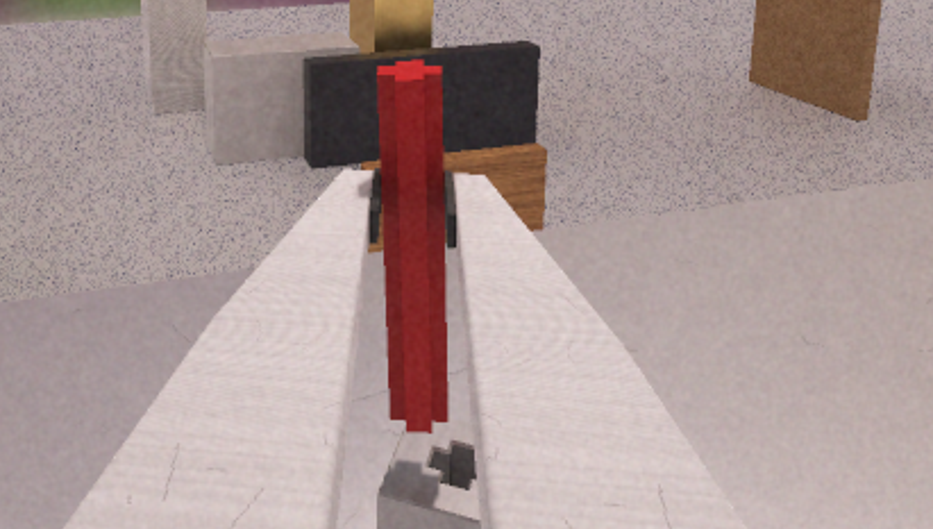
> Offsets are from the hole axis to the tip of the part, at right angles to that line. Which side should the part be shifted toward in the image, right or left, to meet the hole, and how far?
Right, 7.1 mm
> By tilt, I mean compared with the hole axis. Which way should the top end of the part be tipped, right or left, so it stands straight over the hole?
It should be tipped right.
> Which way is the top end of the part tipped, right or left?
It's tipped left.
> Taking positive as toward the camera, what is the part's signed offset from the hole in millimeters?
+1.4 mm
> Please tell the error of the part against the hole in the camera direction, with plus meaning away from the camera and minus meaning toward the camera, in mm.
-1.4 mm
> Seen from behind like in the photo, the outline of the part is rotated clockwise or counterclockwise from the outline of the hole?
counterclockwise
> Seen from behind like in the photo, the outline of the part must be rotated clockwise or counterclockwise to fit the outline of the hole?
clockwise
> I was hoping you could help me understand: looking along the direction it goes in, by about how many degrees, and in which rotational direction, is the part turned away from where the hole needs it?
14° counterclockwise
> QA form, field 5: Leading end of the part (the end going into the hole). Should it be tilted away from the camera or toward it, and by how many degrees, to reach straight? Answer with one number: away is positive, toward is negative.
-2°
